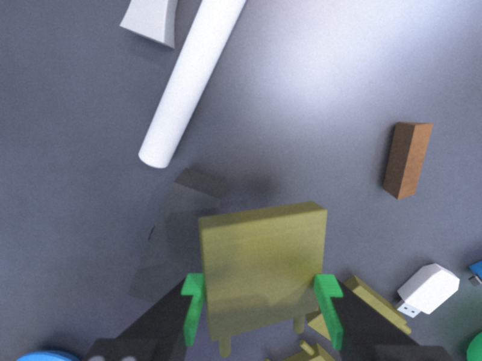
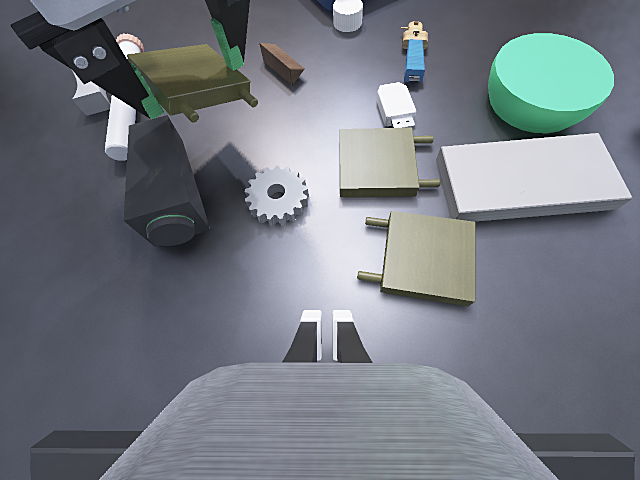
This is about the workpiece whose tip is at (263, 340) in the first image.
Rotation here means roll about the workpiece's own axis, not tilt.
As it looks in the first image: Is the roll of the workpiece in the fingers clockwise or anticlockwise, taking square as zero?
anticlockwise

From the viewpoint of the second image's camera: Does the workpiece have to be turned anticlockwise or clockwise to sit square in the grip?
anticlockwise

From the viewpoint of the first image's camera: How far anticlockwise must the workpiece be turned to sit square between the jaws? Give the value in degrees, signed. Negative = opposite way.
-19.8

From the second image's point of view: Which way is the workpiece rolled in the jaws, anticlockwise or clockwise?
clockwise
